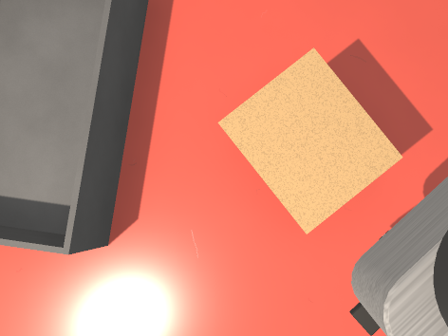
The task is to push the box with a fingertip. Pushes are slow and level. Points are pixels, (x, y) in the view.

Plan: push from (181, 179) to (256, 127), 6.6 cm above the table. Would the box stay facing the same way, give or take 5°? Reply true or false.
false

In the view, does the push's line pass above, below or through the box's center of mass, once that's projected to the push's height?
Above it

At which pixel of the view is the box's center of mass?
(306, 148)

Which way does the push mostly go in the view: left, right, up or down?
right
